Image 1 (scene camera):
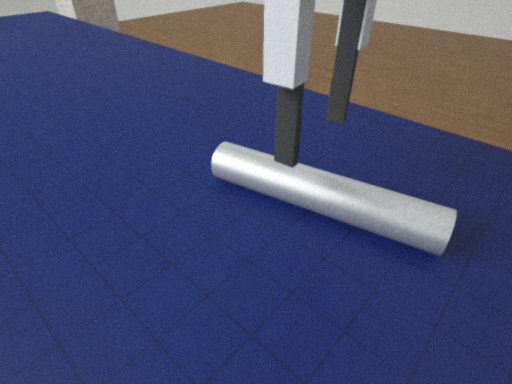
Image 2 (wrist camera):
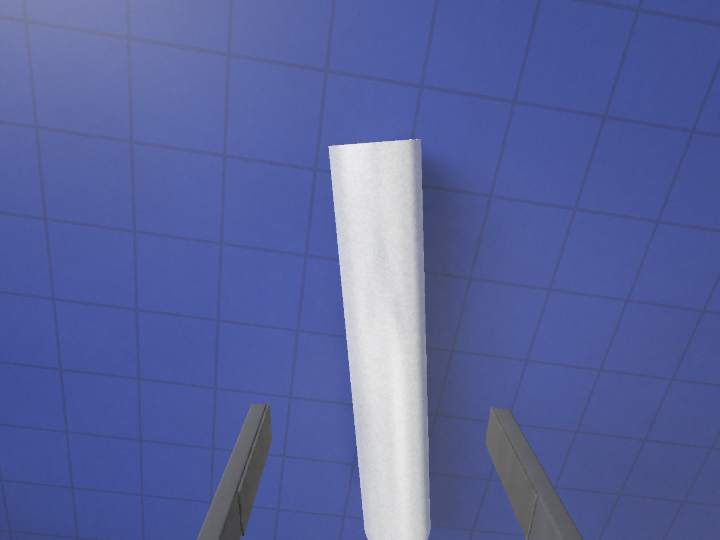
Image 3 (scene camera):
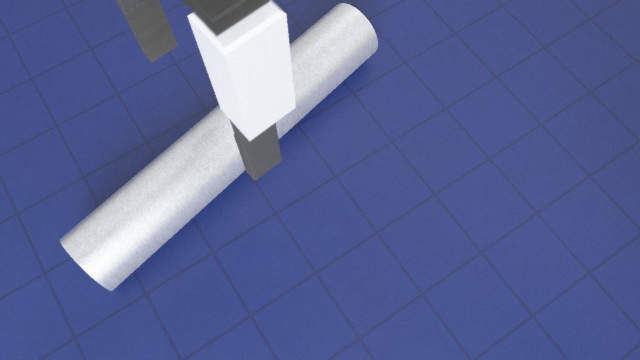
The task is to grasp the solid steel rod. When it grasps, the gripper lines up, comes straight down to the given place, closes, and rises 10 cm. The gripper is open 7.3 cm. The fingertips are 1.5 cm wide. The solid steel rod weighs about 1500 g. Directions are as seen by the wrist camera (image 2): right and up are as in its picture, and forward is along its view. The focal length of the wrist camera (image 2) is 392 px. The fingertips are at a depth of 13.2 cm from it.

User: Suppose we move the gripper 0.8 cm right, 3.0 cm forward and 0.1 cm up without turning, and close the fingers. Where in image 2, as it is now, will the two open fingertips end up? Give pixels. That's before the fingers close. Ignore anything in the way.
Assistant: (306, 390) and (482, 394)

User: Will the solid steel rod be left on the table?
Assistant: Yes.

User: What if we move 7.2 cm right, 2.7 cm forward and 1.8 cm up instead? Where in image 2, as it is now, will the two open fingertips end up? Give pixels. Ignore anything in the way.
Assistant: (465, 352) and (644, 356)

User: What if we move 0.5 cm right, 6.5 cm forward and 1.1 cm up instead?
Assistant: (311, 349) and (456, 352)

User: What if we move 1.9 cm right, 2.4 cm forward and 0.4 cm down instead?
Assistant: (333, 407) and (517, 411)

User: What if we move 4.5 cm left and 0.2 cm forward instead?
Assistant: (140, 418) and (354, 422)

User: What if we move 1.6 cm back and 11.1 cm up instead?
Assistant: (258, 63) and (505, 71)

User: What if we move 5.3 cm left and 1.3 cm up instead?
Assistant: (112, 382) and (330, 387)

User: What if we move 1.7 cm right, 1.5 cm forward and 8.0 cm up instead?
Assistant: (325, 190) and (519, 196)
